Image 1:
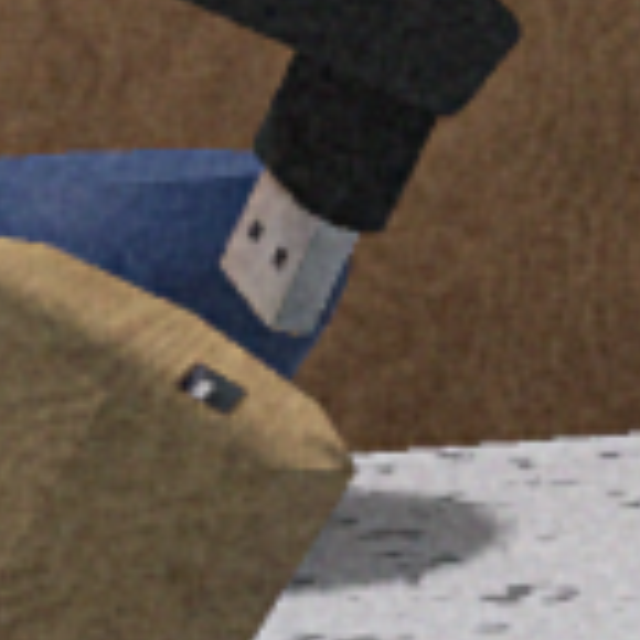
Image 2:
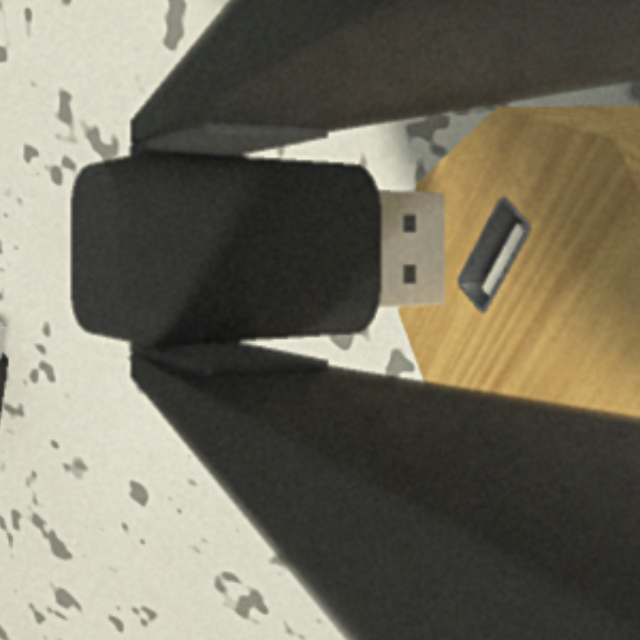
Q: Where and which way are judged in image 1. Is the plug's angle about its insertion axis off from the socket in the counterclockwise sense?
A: Yes.
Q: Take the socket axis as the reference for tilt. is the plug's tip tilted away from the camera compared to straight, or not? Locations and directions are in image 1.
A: yes
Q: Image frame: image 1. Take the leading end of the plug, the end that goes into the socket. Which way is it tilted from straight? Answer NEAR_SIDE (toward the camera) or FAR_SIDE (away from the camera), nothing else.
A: FAR_SIDE
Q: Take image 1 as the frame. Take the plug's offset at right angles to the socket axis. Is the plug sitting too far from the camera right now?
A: No
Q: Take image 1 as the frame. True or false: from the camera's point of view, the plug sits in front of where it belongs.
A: True
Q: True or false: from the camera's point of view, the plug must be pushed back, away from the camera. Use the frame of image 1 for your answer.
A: True
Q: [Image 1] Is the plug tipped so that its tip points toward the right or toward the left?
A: Its tip points toward the right.
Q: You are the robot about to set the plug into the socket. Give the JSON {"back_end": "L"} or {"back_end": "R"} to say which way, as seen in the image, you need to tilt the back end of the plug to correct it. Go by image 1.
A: {"back_end": "R"}
